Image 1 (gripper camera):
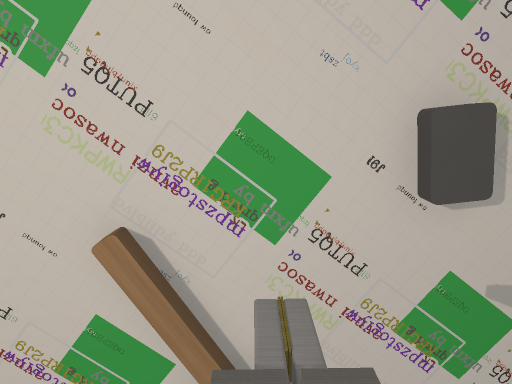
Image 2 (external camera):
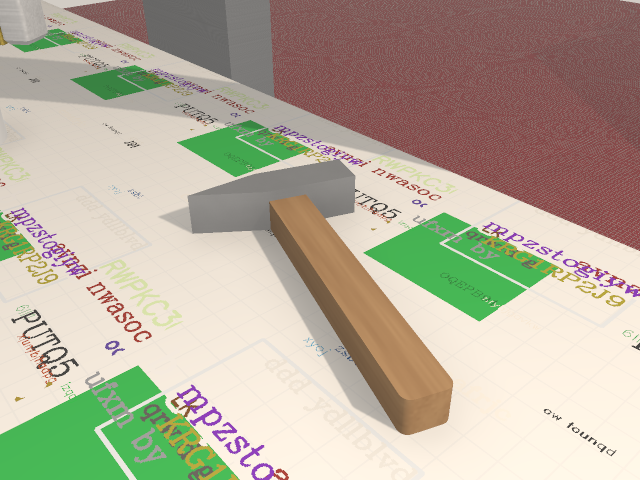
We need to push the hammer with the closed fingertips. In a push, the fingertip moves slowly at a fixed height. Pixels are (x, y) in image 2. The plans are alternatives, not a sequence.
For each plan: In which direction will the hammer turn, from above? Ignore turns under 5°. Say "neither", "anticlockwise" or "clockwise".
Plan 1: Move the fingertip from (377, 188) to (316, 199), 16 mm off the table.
neither
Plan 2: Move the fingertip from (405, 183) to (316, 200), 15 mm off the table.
neither
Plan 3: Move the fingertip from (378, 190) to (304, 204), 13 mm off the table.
neither
